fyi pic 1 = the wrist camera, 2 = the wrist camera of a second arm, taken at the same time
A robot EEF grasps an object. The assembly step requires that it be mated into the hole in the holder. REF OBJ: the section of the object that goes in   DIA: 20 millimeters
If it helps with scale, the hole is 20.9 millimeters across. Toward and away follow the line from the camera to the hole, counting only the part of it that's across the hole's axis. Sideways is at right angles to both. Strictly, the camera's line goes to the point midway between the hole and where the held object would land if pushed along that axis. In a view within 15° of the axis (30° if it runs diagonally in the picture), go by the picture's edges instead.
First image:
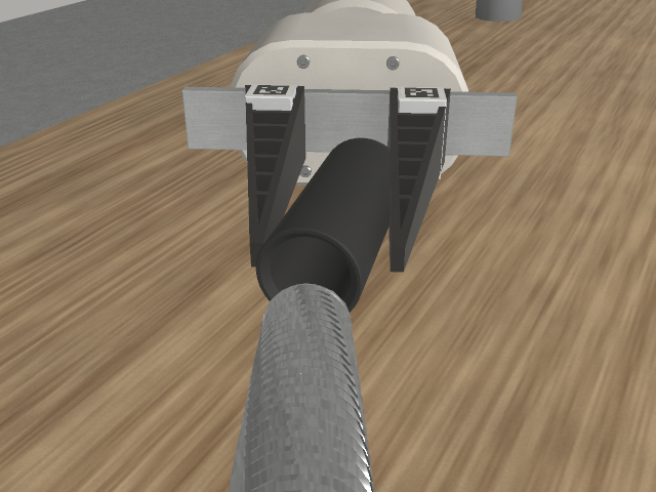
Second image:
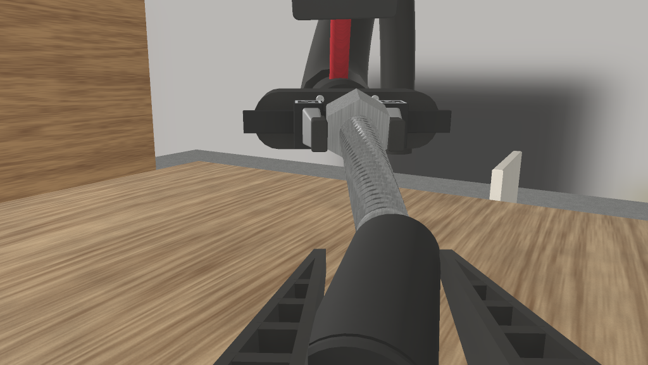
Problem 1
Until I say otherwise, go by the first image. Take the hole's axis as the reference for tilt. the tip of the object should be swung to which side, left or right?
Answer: right
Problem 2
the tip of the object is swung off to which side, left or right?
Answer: left
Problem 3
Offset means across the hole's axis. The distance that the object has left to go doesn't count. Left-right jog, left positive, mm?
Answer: 4.7 mm
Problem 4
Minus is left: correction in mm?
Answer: -4.7 mm
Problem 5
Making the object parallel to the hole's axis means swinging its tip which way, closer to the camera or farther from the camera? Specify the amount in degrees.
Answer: 19° closer
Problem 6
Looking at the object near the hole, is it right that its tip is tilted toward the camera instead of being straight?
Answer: No
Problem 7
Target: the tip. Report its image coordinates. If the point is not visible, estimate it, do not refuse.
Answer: (306,323)
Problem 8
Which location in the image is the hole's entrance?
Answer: (307,278)
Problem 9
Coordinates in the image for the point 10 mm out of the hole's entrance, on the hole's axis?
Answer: (295,299)
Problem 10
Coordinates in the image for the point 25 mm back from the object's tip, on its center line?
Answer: (305,373)
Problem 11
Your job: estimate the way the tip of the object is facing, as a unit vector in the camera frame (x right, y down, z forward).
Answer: [-0.02, -0.26, 0.96]
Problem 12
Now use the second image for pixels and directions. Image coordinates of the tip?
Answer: (384,233)
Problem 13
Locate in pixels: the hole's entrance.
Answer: (394,256)
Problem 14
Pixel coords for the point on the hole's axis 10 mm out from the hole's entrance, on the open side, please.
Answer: (397,243)
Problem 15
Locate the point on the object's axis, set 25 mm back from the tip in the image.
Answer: (375,196)
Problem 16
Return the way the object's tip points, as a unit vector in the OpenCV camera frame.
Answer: [0.03, 0.47, -0.88]
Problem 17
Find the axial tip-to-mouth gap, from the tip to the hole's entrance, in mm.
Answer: 18.5
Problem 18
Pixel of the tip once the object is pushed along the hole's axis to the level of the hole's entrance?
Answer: (377,255)
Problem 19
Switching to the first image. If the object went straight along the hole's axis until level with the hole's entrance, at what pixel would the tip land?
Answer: (327,281)
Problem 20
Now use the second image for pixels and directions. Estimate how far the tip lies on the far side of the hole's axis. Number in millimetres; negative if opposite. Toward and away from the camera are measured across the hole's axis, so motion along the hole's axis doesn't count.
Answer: 1.4
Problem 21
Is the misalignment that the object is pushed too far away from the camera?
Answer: Yes
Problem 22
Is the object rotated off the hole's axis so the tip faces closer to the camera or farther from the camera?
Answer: Farther
